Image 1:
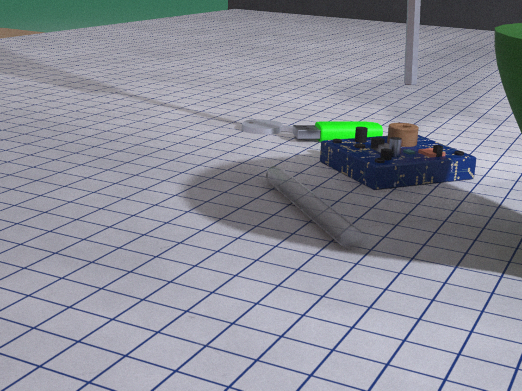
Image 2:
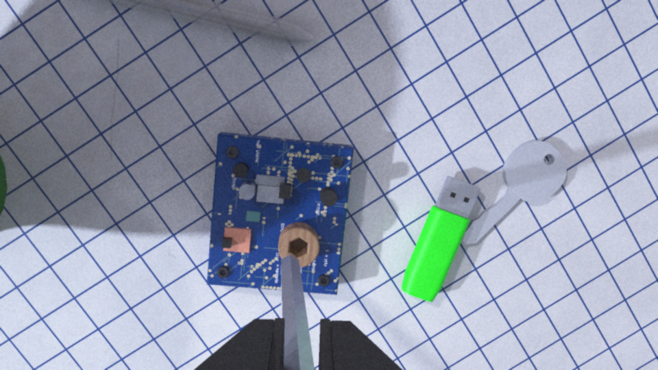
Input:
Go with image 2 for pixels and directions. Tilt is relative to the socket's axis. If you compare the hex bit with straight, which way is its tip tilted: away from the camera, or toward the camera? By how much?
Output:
Away from the camera, 2 degrees
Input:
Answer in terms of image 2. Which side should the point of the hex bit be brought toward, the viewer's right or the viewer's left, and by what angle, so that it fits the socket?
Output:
The viewer's right, 2°
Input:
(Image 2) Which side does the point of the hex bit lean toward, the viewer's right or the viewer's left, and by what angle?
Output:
The viewer's left, 2°
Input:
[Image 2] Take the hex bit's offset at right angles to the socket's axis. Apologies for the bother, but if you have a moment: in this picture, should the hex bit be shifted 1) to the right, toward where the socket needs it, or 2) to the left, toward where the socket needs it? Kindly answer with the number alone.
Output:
1
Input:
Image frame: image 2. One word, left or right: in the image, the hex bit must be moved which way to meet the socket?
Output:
right
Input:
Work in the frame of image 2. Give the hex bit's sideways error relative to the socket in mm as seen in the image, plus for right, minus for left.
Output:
-3 mm
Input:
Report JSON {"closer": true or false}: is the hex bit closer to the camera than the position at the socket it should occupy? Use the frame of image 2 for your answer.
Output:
{"closer": true}
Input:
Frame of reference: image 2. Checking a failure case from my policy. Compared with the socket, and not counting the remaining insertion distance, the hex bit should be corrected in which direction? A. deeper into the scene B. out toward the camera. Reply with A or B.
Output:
A
